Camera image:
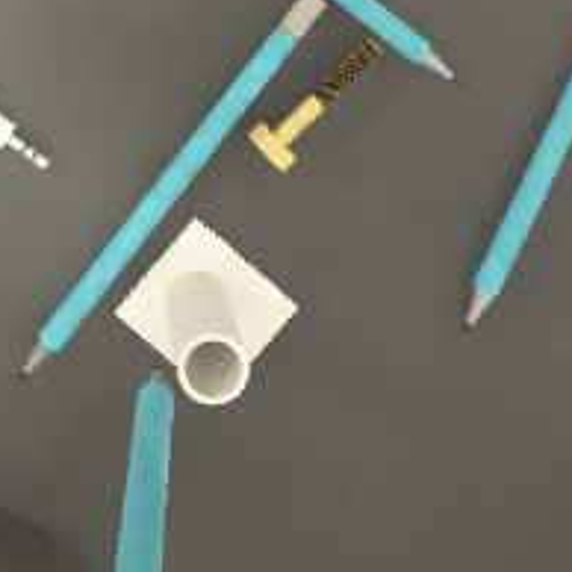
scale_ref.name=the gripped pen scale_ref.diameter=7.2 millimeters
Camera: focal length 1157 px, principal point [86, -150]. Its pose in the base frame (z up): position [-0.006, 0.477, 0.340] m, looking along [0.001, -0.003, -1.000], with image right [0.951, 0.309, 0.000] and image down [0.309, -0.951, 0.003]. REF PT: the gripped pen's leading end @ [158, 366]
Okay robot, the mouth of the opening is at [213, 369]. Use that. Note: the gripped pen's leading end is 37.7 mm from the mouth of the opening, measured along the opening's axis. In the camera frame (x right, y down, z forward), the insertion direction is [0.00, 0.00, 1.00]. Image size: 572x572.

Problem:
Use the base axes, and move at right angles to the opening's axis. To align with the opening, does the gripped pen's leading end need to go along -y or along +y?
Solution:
-y
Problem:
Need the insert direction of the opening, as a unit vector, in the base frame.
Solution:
[0.00, 0.00, -1.00]
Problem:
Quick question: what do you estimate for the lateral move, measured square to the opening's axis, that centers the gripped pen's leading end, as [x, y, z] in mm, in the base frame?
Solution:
[20.7, -11.8, 0.0]
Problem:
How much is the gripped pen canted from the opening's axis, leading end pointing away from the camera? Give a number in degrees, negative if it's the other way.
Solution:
-0.3
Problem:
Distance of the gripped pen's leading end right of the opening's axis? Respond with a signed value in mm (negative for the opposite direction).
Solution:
-12.3
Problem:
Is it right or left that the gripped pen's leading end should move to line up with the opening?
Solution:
right
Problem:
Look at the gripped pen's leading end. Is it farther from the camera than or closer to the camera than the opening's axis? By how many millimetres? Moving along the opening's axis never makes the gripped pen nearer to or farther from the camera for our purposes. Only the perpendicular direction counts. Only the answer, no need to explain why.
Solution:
closer, 20.4 mm
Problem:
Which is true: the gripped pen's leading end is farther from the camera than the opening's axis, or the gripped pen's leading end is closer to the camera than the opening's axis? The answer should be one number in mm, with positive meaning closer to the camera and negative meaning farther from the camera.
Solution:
20.4
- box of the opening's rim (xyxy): [184, 340, 241, 397]
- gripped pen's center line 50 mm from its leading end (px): [145, 501]
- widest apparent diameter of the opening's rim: 57 px
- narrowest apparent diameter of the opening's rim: 57 px
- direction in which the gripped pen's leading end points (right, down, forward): [0.11, -0.03, 0.99]
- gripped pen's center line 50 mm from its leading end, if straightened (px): [176, 494]
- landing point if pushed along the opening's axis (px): [149, 298]
